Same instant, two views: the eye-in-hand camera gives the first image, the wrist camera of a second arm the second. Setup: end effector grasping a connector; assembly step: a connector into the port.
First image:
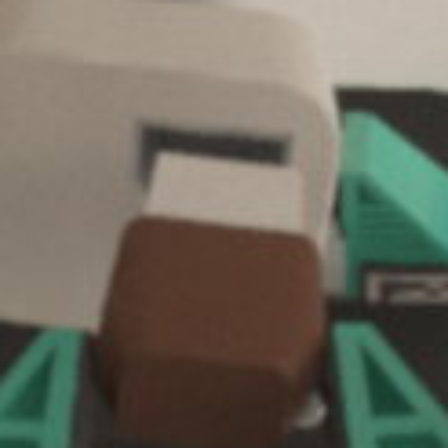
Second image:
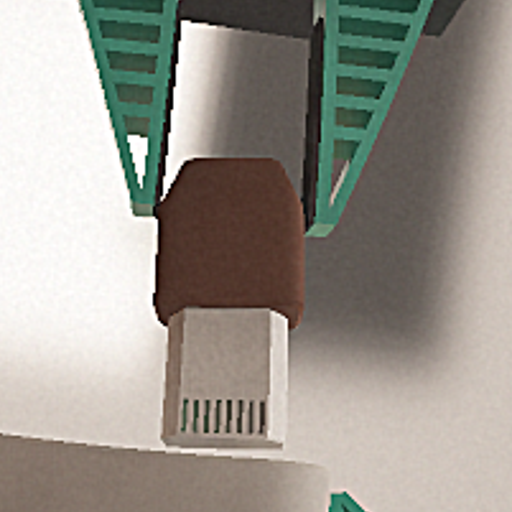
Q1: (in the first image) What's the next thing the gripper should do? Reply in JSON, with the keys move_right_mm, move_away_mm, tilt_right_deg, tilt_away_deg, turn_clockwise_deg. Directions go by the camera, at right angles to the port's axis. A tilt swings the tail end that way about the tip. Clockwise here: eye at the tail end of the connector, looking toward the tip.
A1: {"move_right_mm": -1.6, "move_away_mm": -1.1, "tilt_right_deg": 2, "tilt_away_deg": 2, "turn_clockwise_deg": 0}
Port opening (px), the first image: [208, 174]
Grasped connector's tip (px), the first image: [224, 201]
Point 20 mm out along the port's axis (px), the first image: [203, 286]
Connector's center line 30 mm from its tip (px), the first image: [204, 385]
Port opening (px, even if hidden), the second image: [204, 473]
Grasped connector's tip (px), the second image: [223, 444]
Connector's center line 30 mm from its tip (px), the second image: [232, 190]
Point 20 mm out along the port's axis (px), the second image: [220, 297]
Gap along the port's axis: 3.2 mm
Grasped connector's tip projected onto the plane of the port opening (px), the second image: [220, 473]
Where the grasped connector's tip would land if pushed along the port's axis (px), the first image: [224, 184]

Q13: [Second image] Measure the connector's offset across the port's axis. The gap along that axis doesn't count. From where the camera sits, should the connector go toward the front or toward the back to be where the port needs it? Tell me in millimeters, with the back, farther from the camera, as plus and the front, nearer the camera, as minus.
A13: +1.0 mm

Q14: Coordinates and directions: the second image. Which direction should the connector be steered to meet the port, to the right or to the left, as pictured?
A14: It should be steered to the left.

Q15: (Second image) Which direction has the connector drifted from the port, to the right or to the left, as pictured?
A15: It has drifted to the right.
